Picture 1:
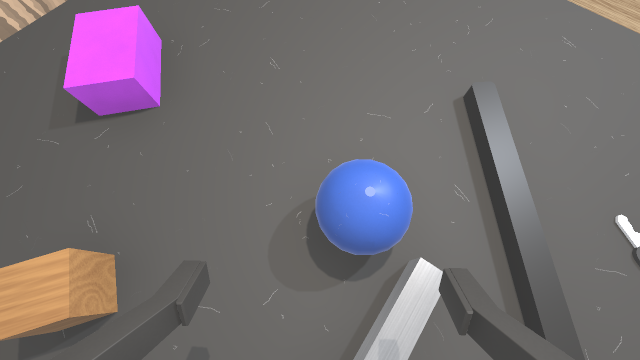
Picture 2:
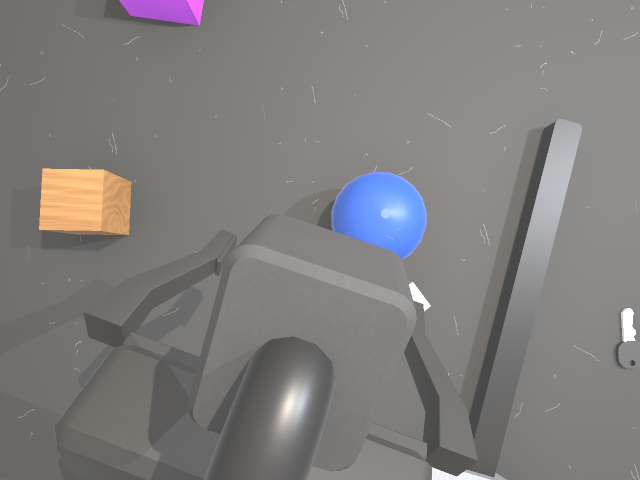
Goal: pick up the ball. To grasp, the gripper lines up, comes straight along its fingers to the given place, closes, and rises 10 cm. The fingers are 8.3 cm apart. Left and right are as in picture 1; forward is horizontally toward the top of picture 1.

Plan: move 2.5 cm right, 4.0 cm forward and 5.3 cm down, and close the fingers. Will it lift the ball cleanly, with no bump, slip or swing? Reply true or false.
true

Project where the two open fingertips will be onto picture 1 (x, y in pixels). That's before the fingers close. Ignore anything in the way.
(294, 204) and (437, 207)

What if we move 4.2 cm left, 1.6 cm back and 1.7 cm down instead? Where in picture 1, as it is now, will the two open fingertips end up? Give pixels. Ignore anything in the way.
(114, 316) and (321, 323)

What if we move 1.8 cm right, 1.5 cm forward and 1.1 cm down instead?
(267, 235) and (469, 241)

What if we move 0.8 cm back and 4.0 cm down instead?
(238, 294) and (410, 299)

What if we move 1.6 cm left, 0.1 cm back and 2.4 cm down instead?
(192, 278) and (382, 283)

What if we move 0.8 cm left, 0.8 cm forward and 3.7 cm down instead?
(223, 258) and (392, 263)
